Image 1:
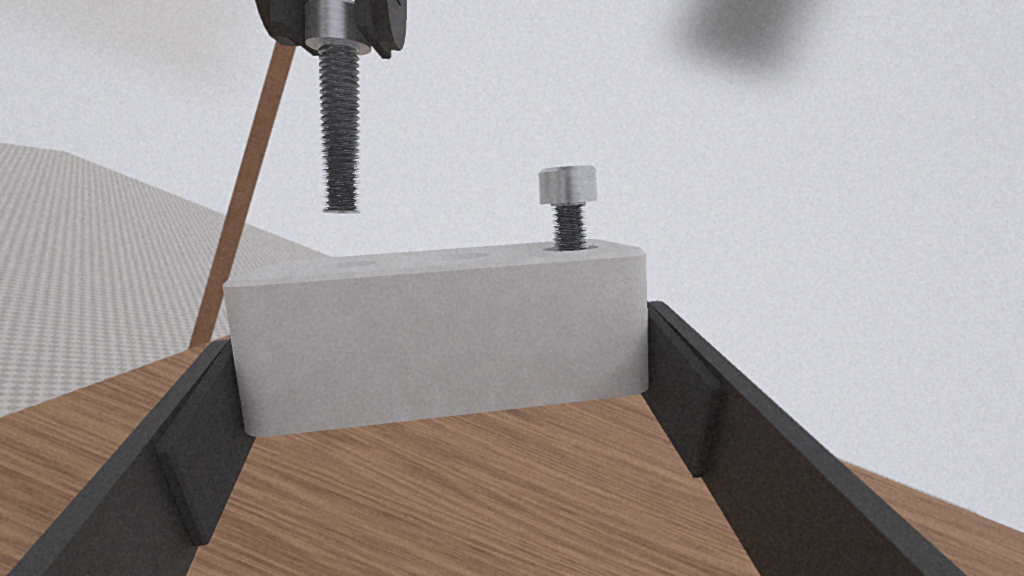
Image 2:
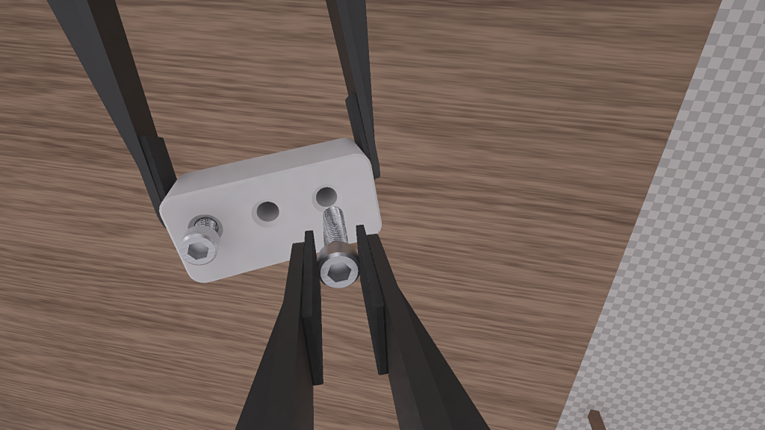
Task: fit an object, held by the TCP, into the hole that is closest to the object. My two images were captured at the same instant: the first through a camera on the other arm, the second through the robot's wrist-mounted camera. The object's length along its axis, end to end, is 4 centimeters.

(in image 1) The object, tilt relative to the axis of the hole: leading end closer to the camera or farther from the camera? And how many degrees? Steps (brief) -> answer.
If it were straight, the object would be seen about 90° from end-on
It's seen about 88° from end-on
Its back end leans 90 - 88 = 2° closer to the camera, so its leading end points farther from the camera
So: farther, 2°
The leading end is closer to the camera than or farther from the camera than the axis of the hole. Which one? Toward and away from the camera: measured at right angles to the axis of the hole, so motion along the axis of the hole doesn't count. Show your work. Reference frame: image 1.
Image 1: leading end at (341, 212), hole at (346, 264)
Image 2: leading end at (333, 215), hole at (327, 198)
Let g be the gap along the axis, d the offset away from image 1's camera, and s the offset to the right in image 1
s ≈ 0.2 mm
In image 1 it looks 10.8 mm out along the axis: 1.0 g + 0.09 d = 10.8
In image 2 it looks 6.6 mm out along the axis: 0.38 g + 0.92 d + 0.08 s = 6.6
Solving: g = 10.5 mm, d = 2.8 mm
So: farther
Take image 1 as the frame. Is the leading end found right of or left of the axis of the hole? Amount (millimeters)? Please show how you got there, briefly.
Leading end at (341, 212), hole at (346, 264)
Gap along the axis ≈ 10.6 mm
Pushed straight in, it lands at (347, 263)
Its miss has a component of 1.0 px right
Scale that way ≈ 5.0 px/mm
Offset = 1.0 / 5.0 = 0.2 mm
So: right, 0.2 mm
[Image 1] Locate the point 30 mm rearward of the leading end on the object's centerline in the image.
(339, 60)
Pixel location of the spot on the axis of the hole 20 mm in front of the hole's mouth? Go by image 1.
(335, 165)
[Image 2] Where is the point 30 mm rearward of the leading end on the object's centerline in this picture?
(337, 254)
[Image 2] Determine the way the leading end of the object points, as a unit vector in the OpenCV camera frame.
[-0.16, -0.41, 0.90]
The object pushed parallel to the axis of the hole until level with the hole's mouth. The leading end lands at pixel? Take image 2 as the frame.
(329, 204)
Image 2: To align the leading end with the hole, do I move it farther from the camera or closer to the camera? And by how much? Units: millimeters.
closer, 2.8 mm
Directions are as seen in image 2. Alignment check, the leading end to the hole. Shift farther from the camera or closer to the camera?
closer
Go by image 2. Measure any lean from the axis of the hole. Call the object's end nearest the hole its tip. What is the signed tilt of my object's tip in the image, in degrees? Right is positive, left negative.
5°
